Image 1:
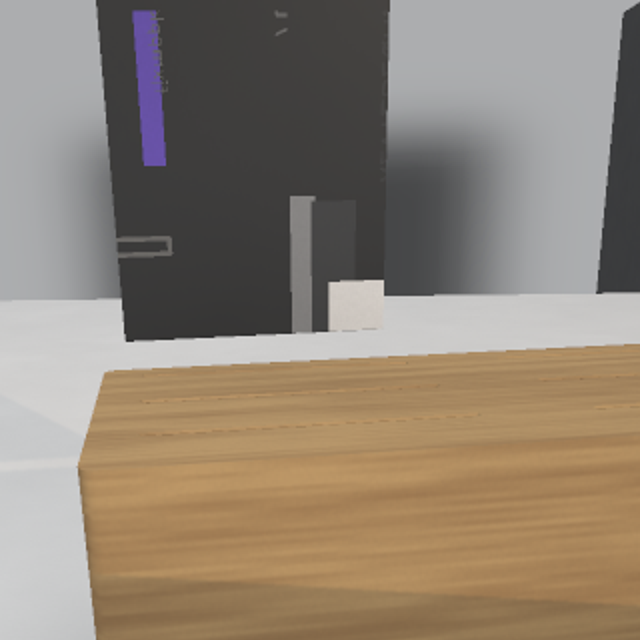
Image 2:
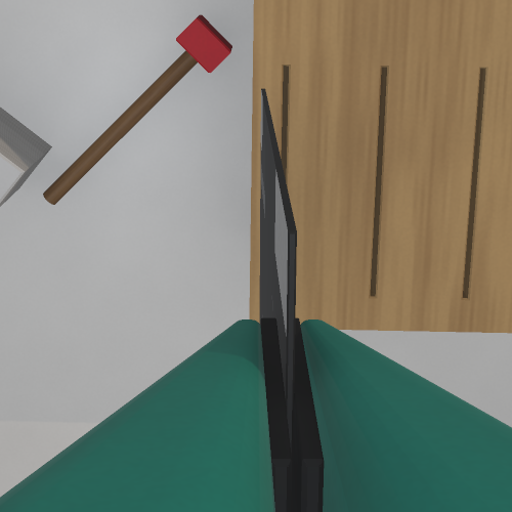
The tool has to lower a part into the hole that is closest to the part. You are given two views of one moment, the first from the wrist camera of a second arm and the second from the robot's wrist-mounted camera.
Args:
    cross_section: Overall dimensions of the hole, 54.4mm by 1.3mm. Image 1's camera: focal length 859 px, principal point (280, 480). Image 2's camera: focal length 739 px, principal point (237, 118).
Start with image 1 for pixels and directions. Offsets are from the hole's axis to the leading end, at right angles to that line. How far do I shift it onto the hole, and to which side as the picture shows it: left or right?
4 mm to the right
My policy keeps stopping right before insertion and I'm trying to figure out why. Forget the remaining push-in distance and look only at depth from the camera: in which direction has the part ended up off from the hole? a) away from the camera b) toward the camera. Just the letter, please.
a
